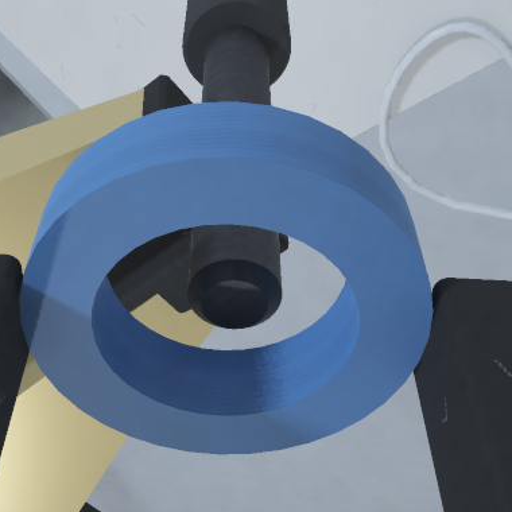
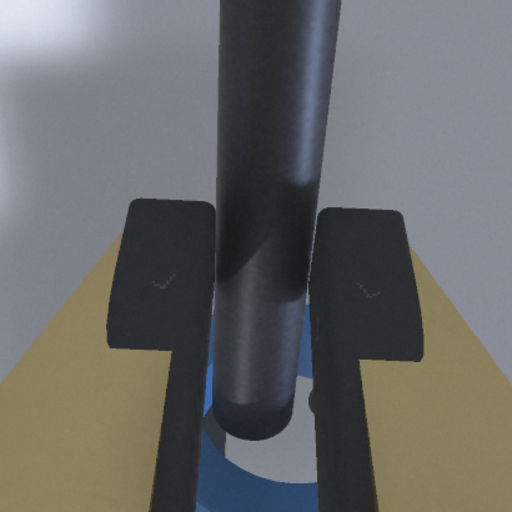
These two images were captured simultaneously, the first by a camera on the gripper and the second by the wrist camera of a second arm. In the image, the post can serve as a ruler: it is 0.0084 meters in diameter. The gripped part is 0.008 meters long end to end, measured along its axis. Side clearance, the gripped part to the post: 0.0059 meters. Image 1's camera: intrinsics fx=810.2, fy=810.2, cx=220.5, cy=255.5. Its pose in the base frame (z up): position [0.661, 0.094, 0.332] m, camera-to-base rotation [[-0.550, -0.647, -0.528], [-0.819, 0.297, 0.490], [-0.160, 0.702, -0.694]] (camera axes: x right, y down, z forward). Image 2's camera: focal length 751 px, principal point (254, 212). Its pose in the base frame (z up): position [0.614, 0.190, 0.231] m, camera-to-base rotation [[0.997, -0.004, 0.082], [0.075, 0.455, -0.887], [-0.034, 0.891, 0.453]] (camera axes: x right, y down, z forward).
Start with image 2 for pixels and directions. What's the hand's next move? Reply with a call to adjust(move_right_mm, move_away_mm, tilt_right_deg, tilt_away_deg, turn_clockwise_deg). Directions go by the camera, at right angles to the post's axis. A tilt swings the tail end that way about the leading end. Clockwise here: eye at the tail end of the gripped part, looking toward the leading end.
adjust(-4.1, -2.8, 0, 0, 0)

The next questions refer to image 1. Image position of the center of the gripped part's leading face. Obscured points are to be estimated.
(226, 265)

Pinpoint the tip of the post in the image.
(234, 305)

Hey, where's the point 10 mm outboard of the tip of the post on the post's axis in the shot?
(233, 393)

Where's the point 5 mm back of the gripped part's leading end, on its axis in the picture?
(225, 307)

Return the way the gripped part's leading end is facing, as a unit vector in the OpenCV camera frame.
[0.02, -0.64, 0.77]

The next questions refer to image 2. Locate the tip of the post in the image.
(251, 414)

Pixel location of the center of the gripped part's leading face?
(291, 399)

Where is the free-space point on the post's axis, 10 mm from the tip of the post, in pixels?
(248, 471)

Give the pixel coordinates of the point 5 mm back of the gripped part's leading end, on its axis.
(288, 428)

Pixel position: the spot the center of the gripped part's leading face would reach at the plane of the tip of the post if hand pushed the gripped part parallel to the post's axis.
(291, 397)

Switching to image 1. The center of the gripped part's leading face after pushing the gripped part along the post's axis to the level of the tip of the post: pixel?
(226, 262)

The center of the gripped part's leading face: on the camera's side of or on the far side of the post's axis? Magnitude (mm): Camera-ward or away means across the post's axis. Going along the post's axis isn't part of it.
Camera's side, 5 mm

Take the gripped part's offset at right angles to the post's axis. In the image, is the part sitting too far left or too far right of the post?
Left

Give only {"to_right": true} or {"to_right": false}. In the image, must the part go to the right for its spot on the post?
{"to_right": true}
